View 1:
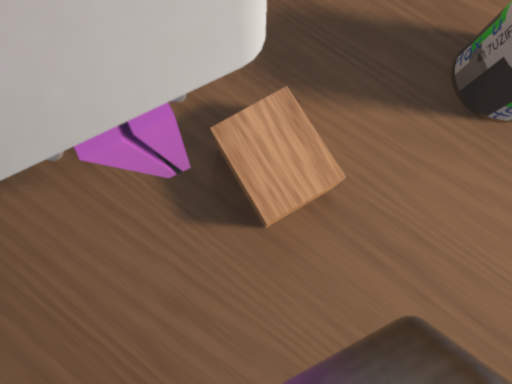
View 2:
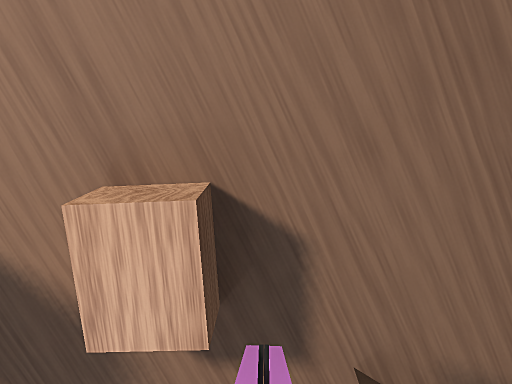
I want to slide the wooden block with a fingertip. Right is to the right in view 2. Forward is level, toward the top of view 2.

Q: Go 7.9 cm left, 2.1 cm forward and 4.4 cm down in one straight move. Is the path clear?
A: No
